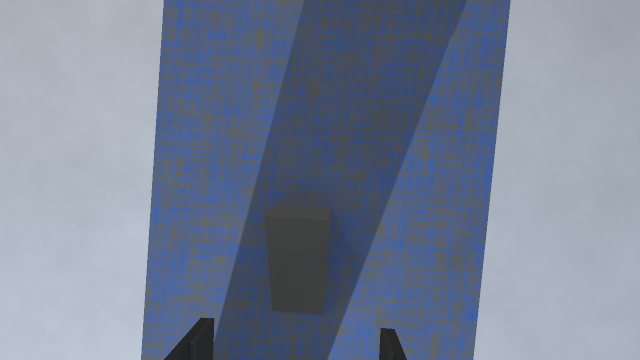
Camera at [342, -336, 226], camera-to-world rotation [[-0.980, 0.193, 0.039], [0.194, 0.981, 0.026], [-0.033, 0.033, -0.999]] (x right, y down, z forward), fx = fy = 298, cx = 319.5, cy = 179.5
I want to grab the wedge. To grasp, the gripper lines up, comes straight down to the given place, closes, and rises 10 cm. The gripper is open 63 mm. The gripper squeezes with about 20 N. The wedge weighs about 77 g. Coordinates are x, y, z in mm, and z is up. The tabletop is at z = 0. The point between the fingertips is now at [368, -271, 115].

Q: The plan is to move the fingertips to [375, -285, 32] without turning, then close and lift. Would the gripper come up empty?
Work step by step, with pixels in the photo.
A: Open fingertips: [248, 252] and [343, 257]
Their height above the table: 32 mm
Way in: clear.
The fingers overlap it by 8 mm from their tips.
Width at the pads: 38 mm
Once gripped, the pads press on it head-on.
Weight: about 77 g
Center of mass: [299, 248], 4 mm horizontally from the middle of where it's gripped
The pads can hold that.
Answer: No

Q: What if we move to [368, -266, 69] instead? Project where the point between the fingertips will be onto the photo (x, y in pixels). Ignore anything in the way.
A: [307, 306]

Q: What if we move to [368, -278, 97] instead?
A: [297, 310]

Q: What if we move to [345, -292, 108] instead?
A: [344, 279]

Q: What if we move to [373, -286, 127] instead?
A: [269, 333]

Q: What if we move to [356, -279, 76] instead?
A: [324, 284]

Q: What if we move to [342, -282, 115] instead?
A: [356, 310]
